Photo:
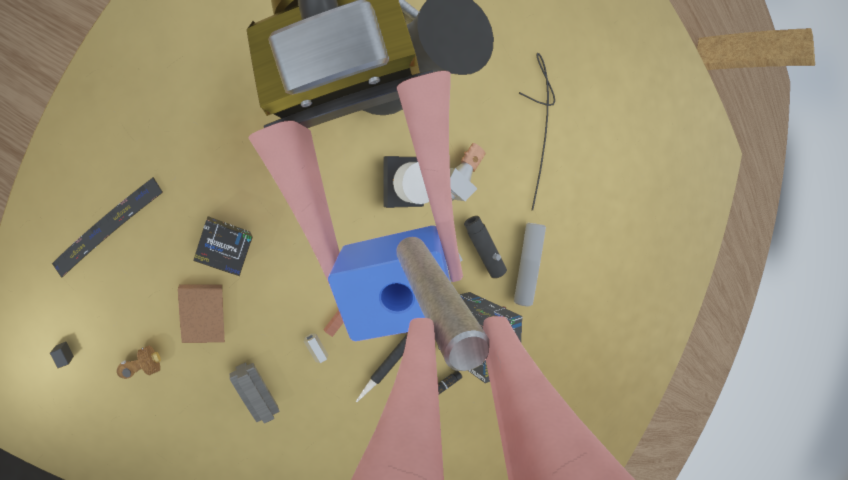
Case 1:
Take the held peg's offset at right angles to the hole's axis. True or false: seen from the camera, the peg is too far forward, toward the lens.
True
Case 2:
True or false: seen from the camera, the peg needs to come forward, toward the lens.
False
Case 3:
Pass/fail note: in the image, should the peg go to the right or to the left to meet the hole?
To the left
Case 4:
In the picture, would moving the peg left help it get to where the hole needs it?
Yes
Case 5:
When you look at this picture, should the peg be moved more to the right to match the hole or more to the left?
left
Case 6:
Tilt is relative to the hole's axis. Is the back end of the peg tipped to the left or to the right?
right
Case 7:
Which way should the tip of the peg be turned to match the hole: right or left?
Right
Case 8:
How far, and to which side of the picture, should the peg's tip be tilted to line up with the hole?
12° to the right
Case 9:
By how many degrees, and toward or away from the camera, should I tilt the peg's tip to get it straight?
3 degrees, toward the camera.
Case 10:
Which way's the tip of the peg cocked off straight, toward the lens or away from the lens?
Away
